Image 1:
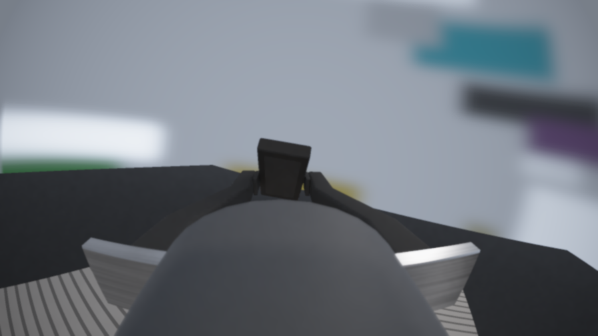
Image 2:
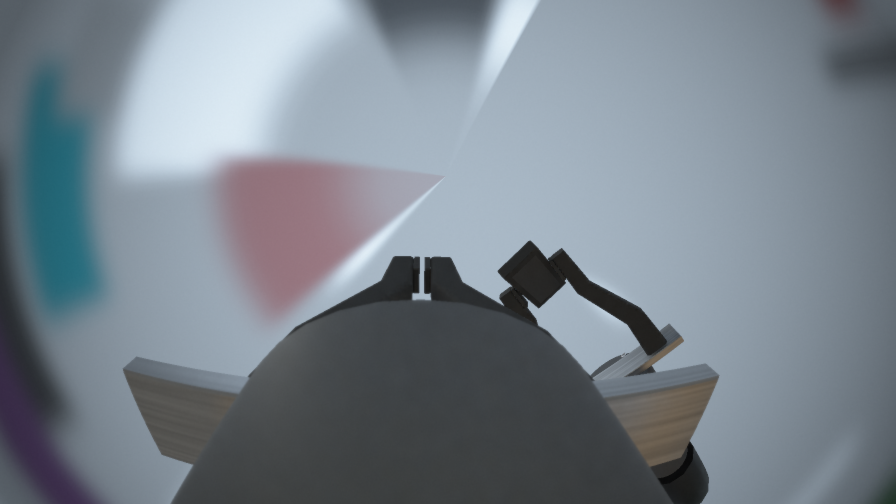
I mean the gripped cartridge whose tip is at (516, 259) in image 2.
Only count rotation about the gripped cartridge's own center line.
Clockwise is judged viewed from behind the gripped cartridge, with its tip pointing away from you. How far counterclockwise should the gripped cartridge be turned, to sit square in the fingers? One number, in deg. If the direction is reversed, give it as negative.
9
